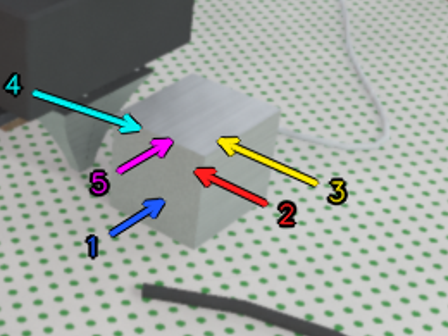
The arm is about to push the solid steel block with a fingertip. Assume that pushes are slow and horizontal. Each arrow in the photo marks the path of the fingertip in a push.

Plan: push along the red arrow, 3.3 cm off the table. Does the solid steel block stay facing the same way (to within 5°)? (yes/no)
no
